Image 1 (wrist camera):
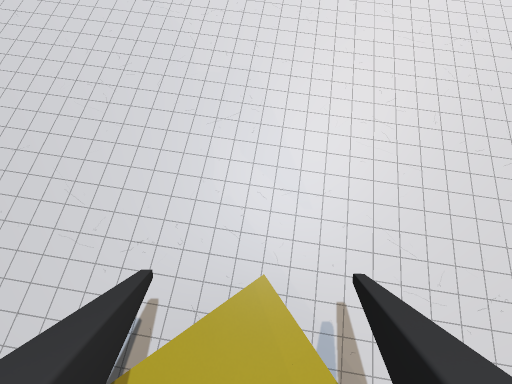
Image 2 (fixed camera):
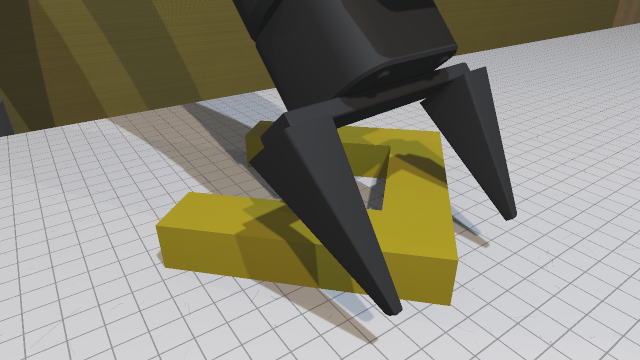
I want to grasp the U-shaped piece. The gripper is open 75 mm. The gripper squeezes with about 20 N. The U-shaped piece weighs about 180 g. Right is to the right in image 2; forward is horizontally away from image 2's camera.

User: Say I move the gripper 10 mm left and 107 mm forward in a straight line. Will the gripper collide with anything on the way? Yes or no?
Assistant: Yes
